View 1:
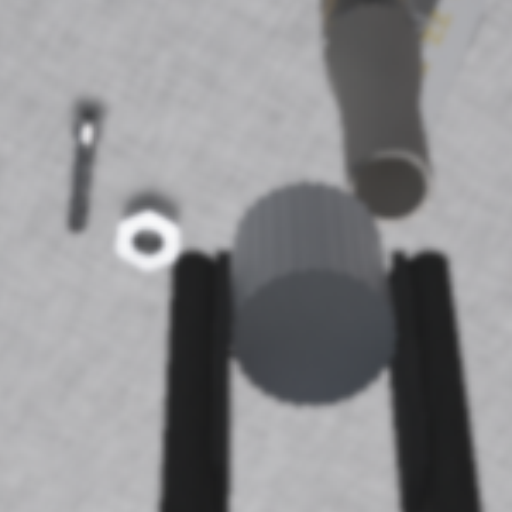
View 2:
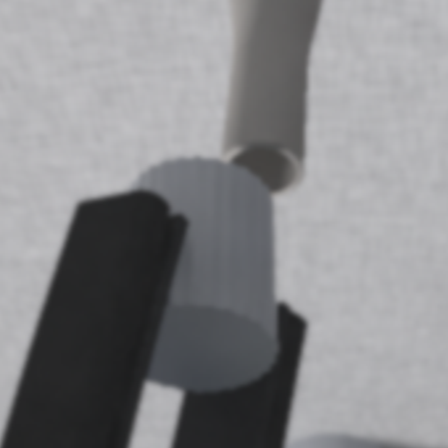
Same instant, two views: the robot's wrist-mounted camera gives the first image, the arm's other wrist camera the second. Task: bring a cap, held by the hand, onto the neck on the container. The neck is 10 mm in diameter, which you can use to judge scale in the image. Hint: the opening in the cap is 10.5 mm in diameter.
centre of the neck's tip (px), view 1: [390, 188]
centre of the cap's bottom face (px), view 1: [307, 248]
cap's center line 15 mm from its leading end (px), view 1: [312, 325]
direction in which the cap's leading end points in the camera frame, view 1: [0.00, -0.50, 0.87]
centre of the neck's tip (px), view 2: [261, 171]
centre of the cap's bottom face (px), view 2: [199, 206]
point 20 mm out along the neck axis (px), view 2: [253, 315]
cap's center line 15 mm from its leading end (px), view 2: [195, 328]
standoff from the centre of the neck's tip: 11.7 mm
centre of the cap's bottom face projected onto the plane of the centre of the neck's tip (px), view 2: [209, 124]
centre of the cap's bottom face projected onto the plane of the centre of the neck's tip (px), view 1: [305, 192]
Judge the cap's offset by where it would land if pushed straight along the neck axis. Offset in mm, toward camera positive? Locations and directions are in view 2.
6.9 mm
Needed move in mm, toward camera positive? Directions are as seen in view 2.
-6.9 mm
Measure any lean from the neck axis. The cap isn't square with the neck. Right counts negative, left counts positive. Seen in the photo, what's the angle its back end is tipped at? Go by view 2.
-3°
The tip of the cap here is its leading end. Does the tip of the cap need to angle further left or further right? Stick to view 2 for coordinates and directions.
Further right
